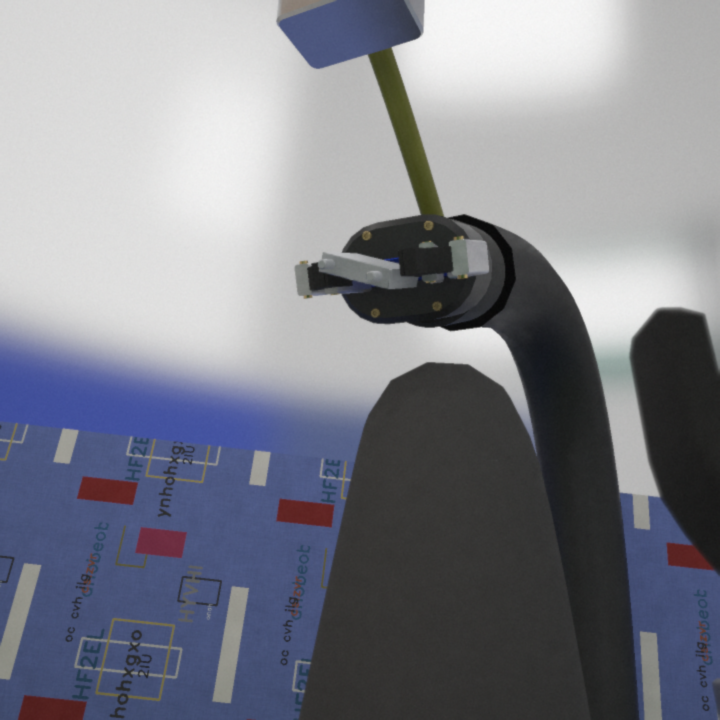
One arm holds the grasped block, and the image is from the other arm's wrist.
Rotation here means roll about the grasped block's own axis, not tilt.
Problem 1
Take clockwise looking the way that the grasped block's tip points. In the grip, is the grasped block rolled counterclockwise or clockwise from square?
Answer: Counterclockwise
